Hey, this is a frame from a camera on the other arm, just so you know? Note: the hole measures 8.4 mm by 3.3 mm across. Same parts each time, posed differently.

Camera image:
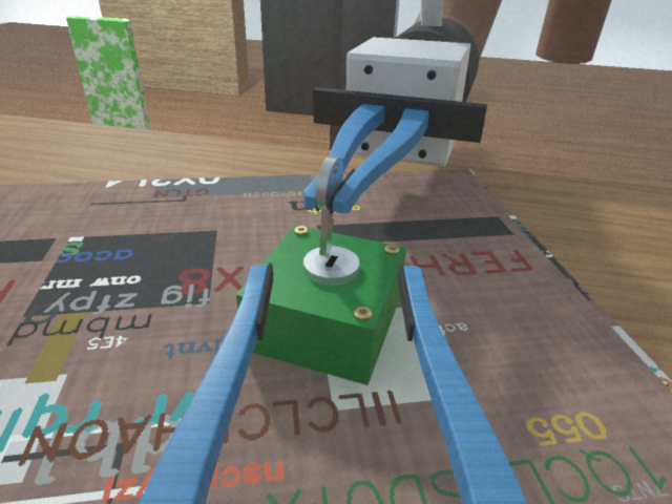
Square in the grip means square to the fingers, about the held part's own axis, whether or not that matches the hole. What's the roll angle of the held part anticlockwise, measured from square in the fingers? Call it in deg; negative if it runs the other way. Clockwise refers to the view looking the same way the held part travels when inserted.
0
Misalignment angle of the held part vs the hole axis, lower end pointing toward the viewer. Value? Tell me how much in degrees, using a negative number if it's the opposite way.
0
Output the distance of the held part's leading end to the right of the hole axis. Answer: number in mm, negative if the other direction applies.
-2.4

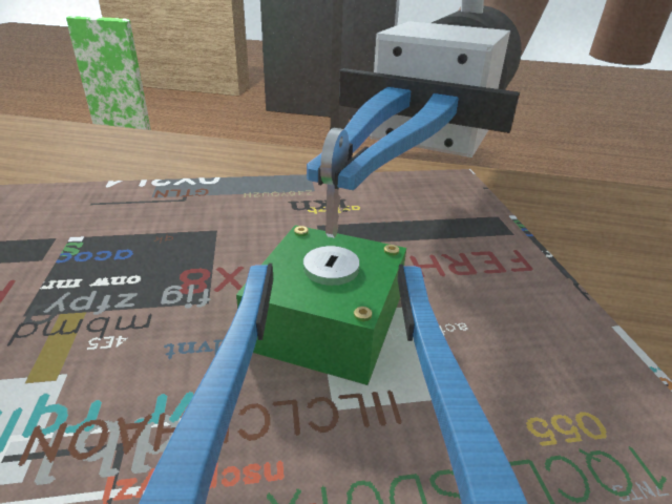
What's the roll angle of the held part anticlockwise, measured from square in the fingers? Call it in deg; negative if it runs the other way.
6
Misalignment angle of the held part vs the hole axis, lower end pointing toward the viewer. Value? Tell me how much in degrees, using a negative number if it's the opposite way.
0
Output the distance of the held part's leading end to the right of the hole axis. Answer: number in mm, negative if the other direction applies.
0.0

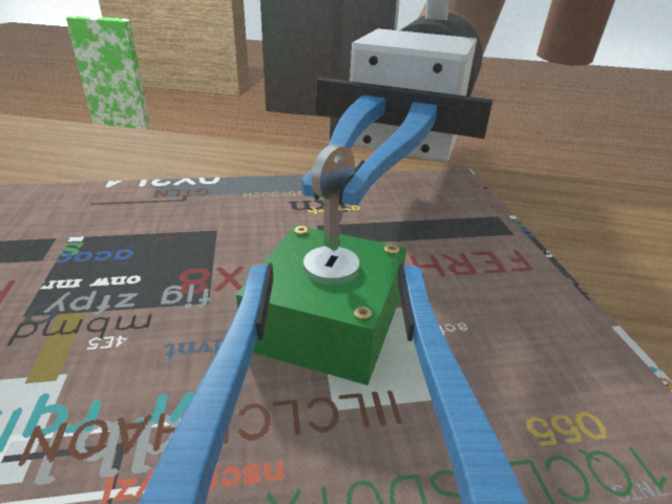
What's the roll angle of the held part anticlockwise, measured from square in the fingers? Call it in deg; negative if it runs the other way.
-21
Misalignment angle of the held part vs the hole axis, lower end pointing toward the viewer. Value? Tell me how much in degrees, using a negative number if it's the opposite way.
0
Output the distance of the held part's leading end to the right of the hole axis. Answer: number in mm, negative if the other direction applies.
0.5

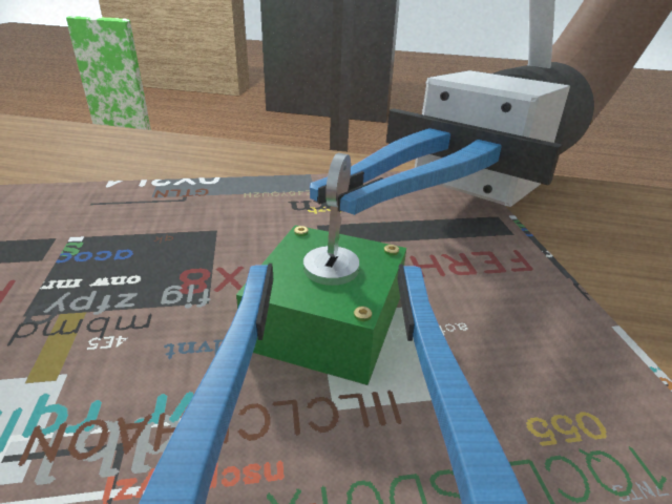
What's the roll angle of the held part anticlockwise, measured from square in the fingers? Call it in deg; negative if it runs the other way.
22
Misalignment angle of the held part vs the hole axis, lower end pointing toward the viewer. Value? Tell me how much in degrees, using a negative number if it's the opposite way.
3
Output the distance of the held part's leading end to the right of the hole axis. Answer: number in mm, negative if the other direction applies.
0.5

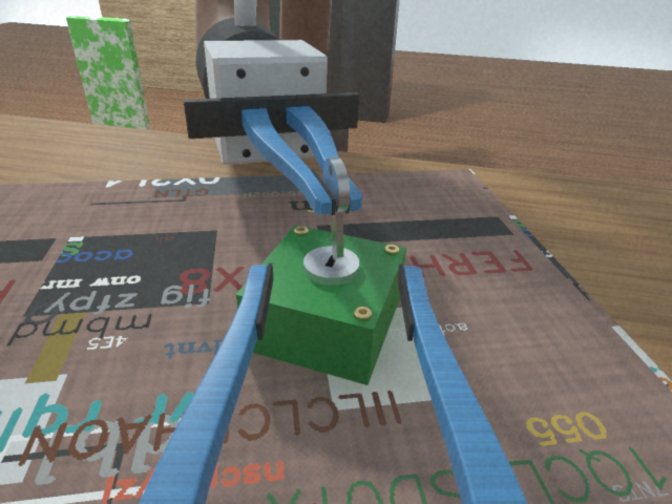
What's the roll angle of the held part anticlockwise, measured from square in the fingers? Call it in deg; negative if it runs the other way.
0
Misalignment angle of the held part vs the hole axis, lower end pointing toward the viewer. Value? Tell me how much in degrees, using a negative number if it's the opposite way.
-1
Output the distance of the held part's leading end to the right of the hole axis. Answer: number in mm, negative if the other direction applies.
2.2

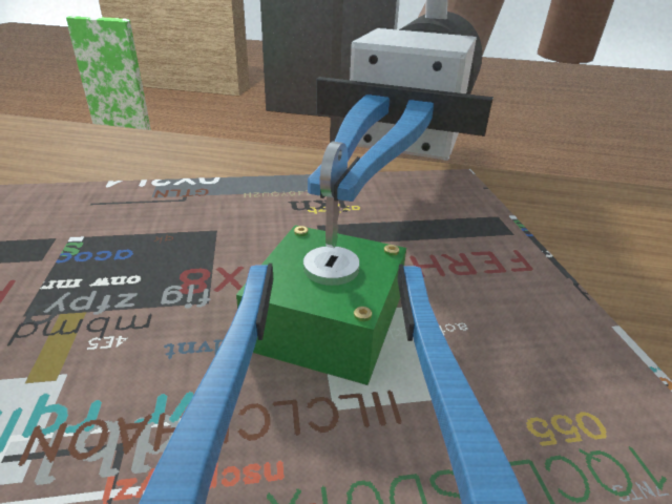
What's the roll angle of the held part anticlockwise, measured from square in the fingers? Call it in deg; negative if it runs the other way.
0
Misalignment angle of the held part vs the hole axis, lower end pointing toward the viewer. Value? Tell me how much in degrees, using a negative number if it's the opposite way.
0
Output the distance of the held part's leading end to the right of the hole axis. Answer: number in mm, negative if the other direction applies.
0.0
